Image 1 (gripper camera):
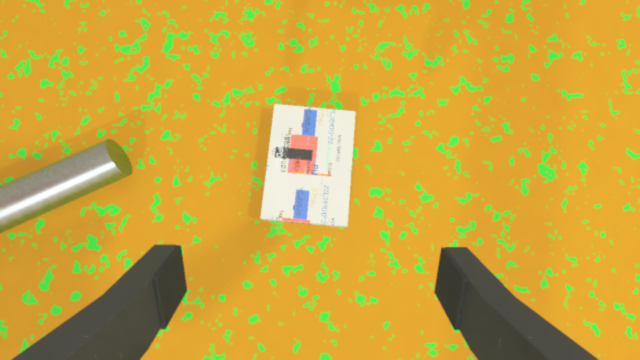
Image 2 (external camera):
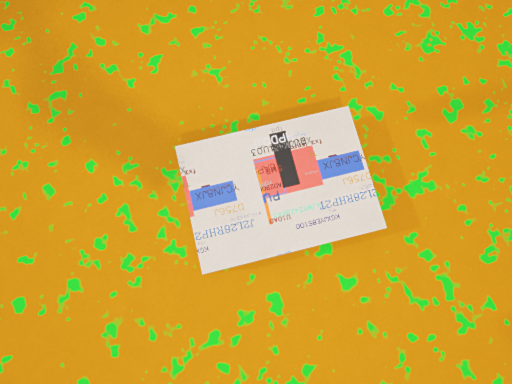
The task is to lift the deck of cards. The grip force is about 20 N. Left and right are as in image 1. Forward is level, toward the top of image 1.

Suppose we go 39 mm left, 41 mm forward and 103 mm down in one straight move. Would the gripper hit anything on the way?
Yes
